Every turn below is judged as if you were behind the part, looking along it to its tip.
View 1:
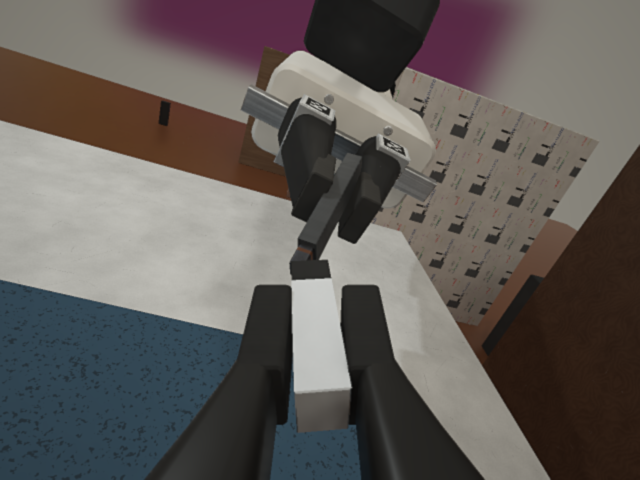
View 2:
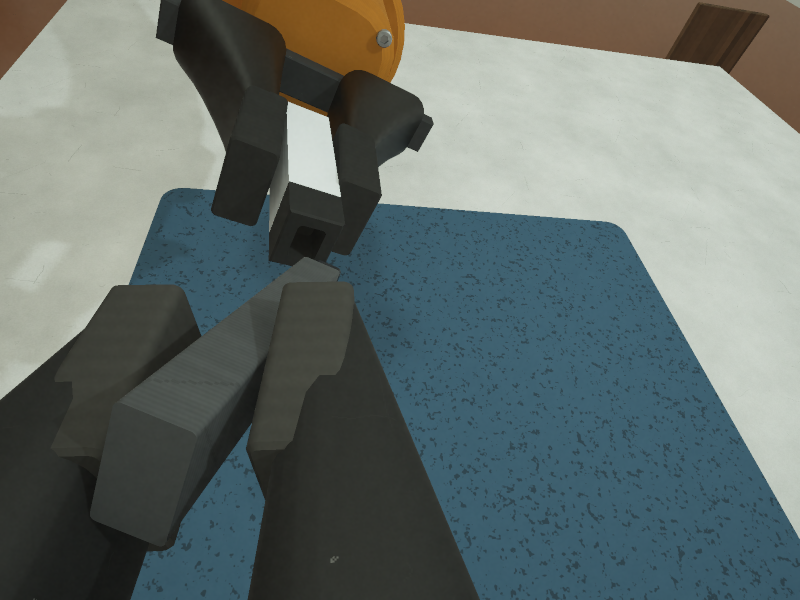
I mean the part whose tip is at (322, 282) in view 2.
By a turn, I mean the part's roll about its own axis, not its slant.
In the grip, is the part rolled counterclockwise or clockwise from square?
Clockwise
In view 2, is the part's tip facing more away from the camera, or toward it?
Away
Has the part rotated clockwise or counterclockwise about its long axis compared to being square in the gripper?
Clockwise
